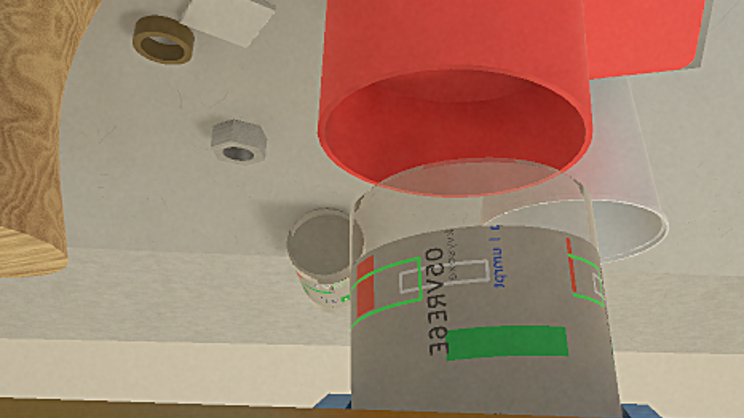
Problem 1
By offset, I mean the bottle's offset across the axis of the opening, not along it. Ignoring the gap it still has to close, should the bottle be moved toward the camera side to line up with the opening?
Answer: No
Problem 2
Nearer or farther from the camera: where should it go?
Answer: farther
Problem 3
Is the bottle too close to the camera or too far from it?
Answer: Too close
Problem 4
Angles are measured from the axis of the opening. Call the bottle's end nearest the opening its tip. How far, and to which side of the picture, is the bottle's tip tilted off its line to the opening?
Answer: 3.3° to the left
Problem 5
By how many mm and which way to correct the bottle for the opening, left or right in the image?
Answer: 3.2 mm left
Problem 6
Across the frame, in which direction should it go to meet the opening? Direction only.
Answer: left
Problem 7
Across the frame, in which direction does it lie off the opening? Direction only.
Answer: right
